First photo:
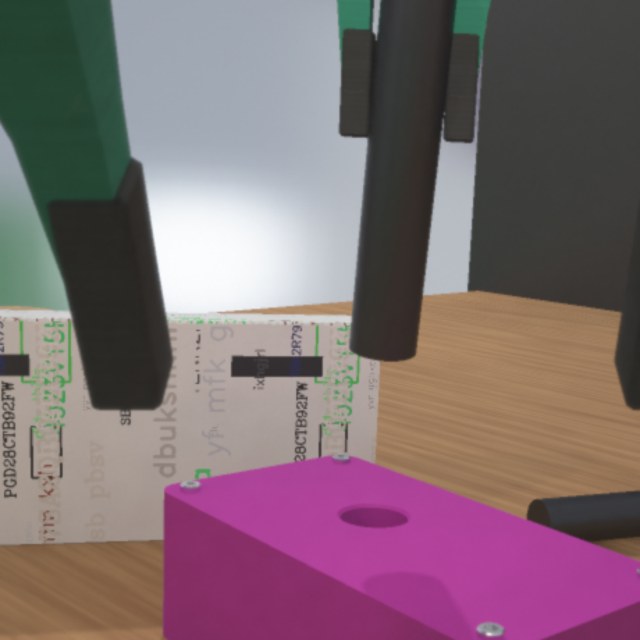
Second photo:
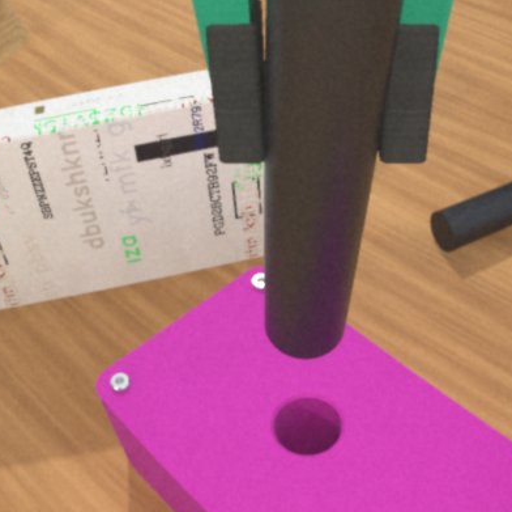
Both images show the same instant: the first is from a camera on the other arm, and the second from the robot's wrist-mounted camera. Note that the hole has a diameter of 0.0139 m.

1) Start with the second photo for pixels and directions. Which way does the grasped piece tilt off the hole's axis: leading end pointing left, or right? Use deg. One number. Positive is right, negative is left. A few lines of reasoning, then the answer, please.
Leading end at x=304, y=323
50 mm back along its center line: x=324, y=105
If it were straight, that would be at x=298, y=63
The difference has a component of 24.8 px right
At about 8.63 px/mm, that's 24.8 / 8.63 = 2.9 mm
Its top leans asin(2.9 / 50) = 3° that way, so its leading end points left
Final answer: -3

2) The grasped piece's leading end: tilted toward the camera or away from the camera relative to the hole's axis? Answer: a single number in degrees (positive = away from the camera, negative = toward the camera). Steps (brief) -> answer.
If it were straight, the grasped piece would be seen about 38° from end-on
It's seen about 29° from end-on
Its top leans 38 - 29 = 9° toward the camera, so its leading end points away from the camera
Final answer: 9

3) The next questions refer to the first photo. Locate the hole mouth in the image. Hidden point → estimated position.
x=374, y=515

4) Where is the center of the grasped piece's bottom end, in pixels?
x=382, y=349

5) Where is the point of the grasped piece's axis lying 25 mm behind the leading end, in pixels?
x=395, y=225

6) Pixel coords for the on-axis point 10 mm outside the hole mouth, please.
x=376, y=468

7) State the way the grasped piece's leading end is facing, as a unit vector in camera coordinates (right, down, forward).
[-0.10, 0.93, 0.35]

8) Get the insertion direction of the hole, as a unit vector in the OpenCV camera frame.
[-0.05, 0.98, 0.20]

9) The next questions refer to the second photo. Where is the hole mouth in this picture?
x=307, y=424

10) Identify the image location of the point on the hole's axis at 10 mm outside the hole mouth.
x=306, y=399

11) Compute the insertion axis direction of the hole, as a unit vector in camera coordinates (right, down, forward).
[0.00, 0.79, 0.62]

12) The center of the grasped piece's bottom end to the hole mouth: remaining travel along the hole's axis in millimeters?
34.5 mm

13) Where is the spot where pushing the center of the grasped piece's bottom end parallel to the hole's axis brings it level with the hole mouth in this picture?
x=308, y=424

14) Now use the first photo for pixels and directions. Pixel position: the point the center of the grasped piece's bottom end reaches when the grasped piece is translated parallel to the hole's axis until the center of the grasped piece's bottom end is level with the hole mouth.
x=374, y=515

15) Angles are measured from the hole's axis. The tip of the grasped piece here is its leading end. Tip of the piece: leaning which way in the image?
Left

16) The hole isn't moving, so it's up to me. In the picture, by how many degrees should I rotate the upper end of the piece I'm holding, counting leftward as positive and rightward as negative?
3°
